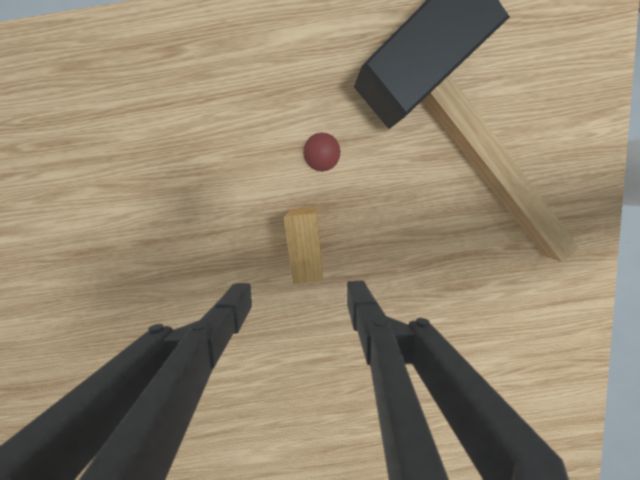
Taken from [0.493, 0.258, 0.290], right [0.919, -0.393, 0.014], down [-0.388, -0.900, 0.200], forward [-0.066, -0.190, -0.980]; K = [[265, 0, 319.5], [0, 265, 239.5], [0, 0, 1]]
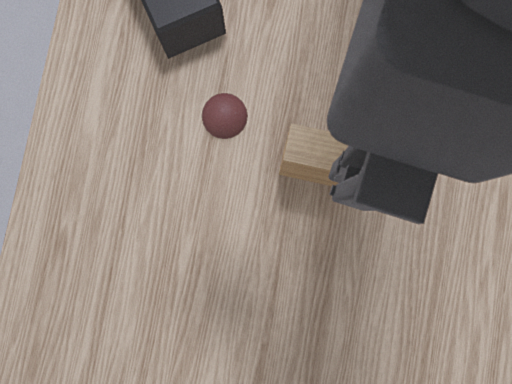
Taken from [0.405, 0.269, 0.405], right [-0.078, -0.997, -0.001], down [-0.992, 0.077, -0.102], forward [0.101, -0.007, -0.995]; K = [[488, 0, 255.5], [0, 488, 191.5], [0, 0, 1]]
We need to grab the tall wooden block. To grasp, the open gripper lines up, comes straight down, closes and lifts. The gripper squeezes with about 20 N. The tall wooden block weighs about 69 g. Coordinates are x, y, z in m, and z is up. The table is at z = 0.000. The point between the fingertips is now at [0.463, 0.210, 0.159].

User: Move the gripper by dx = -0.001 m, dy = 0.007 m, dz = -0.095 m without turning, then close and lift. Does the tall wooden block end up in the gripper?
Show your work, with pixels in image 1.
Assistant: Open fingertips: [273, 244] and [330, 243]
Their height above the table: 0.063 m
Way in: clear.
The fingers overlap it by 0.010 m from their tips.
Width at the pads: 0.027 m
Once gripped, the pads press on it about 5° from head-on.
Weight: about 69 g
Center of mass: [305, 240], 0.003 m horizontally from the middle of where it's gripped
The pads can hold that.
Answer: Yes
